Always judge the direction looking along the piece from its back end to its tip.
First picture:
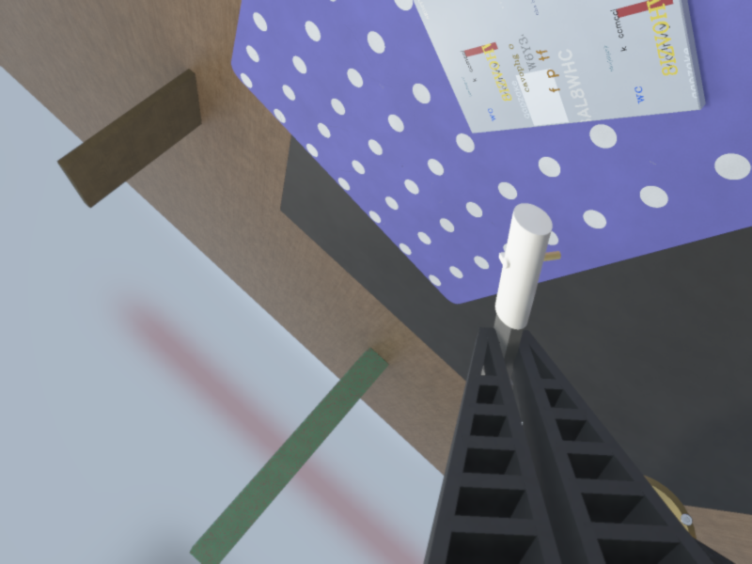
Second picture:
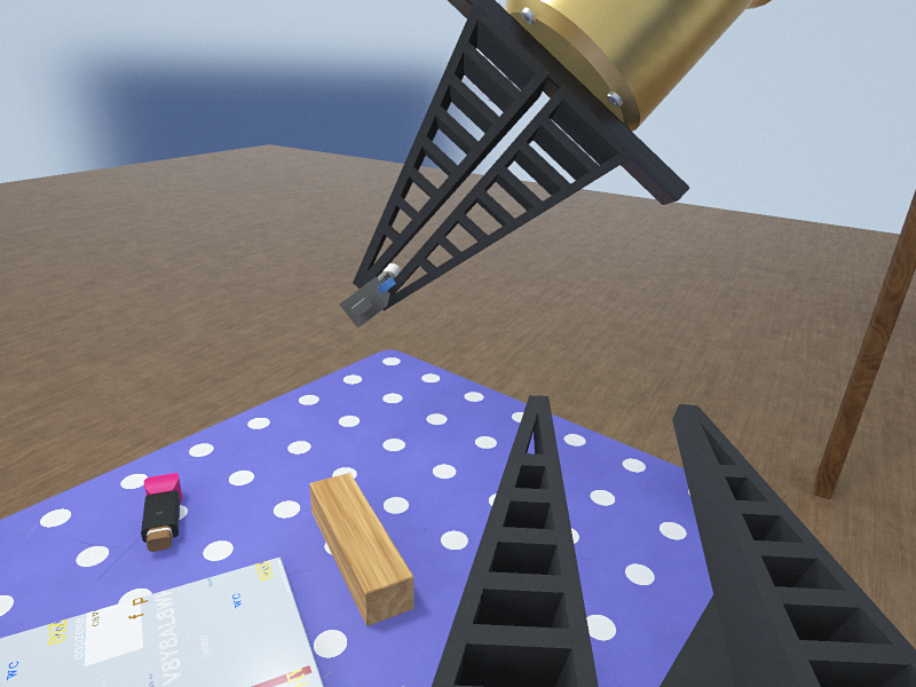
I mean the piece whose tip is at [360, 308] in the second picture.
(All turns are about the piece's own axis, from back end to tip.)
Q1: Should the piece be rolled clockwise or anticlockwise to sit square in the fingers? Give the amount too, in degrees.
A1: Clockwise, 11 degrees
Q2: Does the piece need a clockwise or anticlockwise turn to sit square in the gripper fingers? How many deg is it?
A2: Clockwise, 11 degrees
